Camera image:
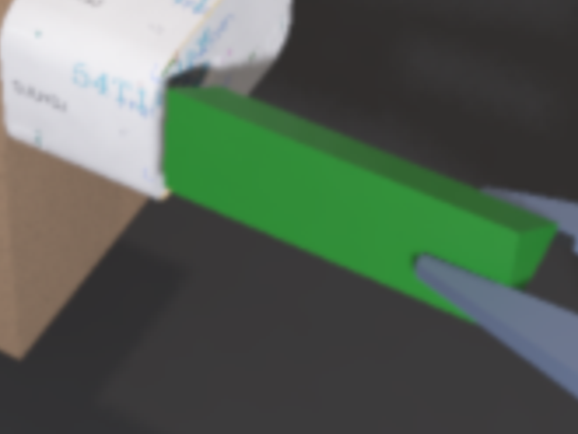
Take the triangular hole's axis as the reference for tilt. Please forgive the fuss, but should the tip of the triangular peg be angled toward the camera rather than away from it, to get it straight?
Yes

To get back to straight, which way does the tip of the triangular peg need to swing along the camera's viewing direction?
Toward the camera

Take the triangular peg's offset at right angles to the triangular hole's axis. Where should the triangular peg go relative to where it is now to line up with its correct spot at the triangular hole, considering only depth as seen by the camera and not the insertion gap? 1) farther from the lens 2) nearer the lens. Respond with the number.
1

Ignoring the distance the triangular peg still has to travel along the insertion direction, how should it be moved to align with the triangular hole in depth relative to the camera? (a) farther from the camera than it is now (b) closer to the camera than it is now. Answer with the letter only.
a

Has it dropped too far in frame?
Yes

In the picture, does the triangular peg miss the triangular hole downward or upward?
It misses downward in the picture.

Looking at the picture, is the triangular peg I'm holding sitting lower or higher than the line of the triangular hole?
lower

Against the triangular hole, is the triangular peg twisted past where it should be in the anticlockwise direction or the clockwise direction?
clockwise
